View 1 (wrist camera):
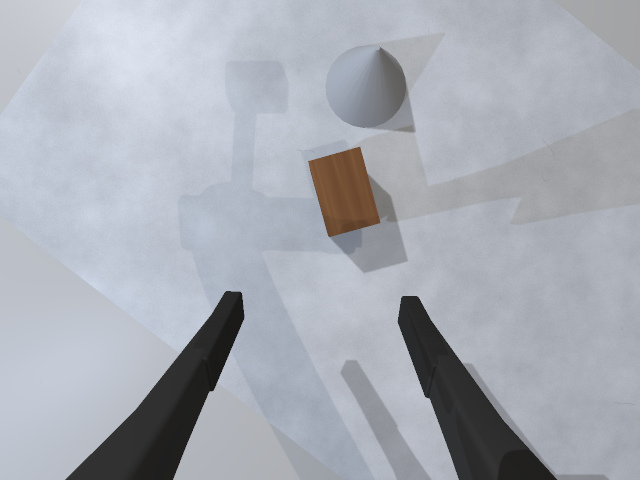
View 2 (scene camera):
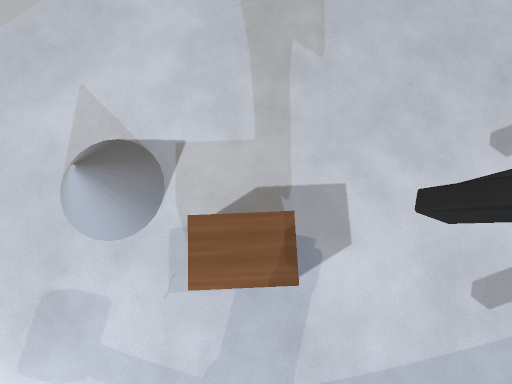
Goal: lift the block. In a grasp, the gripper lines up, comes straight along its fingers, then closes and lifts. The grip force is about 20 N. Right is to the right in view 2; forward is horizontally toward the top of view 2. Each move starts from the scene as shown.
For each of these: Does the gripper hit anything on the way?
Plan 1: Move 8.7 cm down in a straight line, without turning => Yes.
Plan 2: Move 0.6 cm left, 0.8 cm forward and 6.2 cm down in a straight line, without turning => No.
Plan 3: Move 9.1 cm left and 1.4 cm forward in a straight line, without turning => No.
